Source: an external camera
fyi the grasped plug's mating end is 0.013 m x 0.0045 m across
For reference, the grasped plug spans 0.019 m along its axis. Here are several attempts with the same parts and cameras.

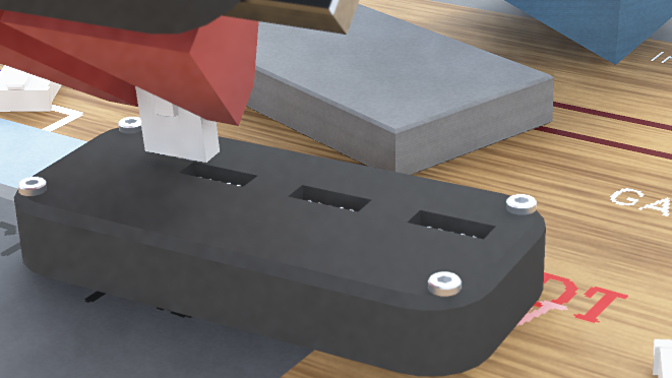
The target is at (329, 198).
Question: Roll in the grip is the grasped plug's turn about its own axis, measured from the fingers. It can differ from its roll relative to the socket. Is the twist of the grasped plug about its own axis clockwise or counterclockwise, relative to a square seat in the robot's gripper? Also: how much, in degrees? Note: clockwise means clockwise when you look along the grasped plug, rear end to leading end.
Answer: 0°
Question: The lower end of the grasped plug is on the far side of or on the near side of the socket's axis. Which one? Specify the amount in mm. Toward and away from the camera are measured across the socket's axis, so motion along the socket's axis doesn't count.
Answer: 17.8 mm to the far side
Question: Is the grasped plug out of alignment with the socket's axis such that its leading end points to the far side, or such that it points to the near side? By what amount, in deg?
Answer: 3° to the far side
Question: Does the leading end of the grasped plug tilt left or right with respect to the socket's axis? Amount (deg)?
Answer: 3° right
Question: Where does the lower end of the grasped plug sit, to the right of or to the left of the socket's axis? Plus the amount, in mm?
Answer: 25.0 mm left
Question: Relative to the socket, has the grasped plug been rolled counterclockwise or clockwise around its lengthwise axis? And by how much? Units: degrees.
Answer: 1° counterclockwise
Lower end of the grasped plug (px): (182, 152)
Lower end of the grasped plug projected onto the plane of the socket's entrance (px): (183, 162)

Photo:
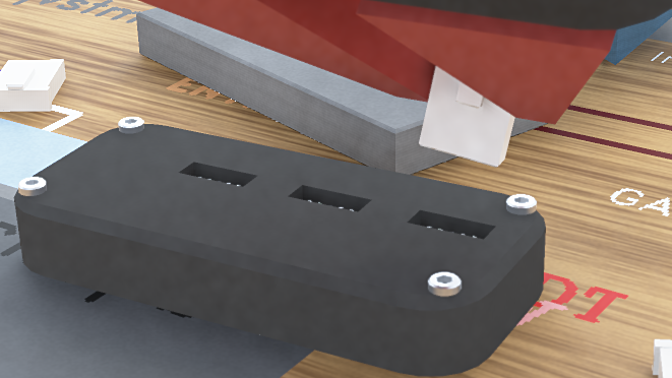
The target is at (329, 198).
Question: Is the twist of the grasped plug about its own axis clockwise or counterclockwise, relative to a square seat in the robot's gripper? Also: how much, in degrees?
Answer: 9° counterclockwise
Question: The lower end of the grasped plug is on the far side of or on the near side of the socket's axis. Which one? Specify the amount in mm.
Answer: 10.5 mm to the near side
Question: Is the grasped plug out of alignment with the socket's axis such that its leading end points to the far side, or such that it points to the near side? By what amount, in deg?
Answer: 6° to the near side
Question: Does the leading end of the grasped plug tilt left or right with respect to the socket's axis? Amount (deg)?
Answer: 12° left
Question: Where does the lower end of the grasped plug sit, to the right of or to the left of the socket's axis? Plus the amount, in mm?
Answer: 21.4 mm right
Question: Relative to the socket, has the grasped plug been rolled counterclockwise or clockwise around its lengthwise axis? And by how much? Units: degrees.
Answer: 8° counterclockwise
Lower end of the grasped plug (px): (461, 153)
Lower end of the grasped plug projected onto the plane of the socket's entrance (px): (460, 225)
